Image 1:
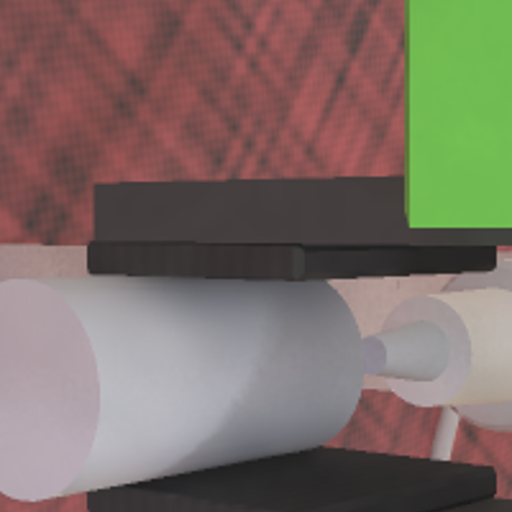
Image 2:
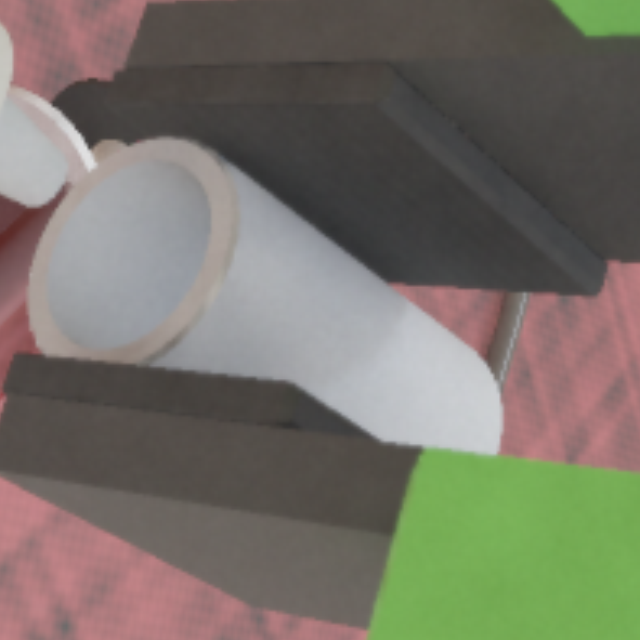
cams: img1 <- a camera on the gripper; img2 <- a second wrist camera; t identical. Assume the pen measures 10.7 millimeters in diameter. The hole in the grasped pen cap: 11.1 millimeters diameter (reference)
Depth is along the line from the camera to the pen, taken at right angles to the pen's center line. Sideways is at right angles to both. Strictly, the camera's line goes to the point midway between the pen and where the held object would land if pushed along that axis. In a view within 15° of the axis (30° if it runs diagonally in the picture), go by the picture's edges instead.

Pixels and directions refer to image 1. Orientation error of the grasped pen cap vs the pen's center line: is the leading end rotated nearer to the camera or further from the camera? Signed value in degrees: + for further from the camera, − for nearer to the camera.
-0.4
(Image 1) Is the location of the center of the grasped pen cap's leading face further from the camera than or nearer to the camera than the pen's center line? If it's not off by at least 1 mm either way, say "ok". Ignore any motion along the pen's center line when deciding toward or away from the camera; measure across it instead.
further
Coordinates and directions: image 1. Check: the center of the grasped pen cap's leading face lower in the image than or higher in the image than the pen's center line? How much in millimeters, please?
higher, 0.2 mm
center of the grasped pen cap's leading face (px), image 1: (292, 359)
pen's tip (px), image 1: (370, 355)
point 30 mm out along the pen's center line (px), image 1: (115, 375)
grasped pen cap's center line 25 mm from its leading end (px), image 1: (59, 385)
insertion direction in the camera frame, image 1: [0.64, 0.02, 0.76]
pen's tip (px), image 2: (42, 178)
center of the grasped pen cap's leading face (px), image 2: (126, 252)
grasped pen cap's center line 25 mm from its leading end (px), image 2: (373, 419)
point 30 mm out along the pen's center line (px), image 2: (360, 406)
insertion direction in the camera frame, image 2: [-0.57, -0.48, -0.67]
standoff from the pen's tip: 8.7 mm
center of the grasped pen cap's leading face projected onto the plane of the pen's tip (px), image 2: (22, 178)
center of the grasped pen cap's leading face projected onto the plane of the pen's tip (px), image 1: (356, 354)
